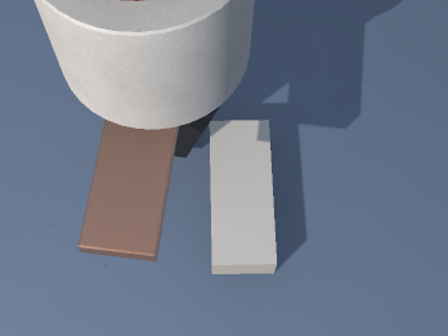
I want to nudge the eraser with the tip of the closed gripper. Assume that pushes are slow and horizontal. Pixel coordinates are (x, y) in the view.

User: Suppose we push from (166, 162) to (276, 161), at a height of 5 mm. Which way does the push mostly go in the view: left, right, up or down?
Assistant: right

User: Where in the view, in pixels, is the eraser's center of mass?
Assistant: (241, 195)

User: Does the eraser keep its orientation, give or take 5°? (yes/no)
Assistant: no
